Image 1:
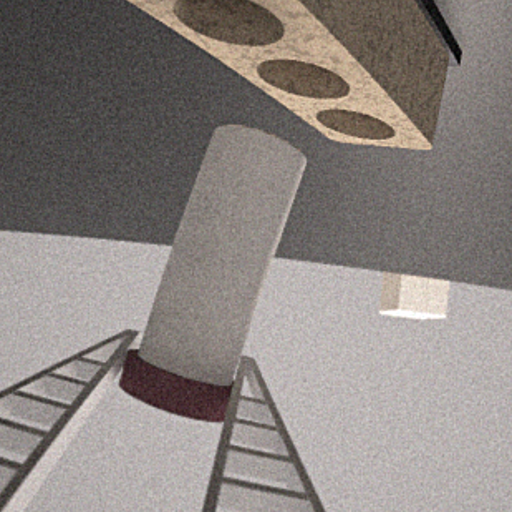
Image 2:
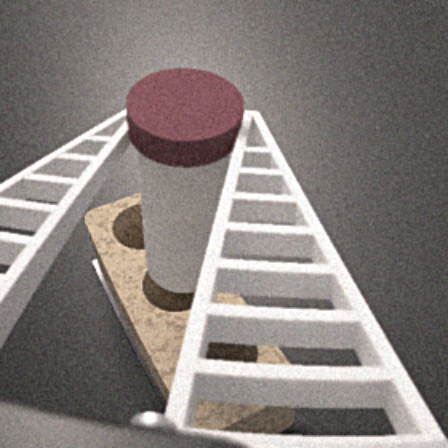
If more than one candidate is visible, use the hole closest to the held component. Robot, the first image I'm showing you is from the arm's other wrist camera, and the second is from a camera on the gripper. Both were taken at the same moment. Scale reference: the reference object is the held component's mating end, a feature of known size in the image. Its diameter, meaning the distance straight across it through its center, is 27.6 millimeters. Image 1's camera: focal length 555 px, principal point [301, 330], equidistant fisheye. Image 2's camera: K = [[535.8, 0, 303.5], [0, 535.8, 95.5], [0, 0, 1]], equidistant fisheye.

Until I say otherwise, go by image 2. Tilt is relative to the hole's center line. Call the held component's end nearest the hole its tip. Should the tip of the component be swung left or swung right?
It should be swung right.
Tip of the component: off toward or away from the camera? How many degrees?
Away, 4°
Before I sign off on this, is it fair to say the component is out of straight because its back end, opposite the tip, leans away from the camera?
No
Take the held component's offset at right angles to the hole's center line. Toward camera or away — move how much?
10.1 mm away from the camera.
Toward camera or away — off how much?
10.1 mm toward the camera.
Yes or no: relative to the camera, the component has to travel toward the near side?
No
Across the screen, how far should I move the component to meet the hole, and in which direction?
3.9 mm to the left
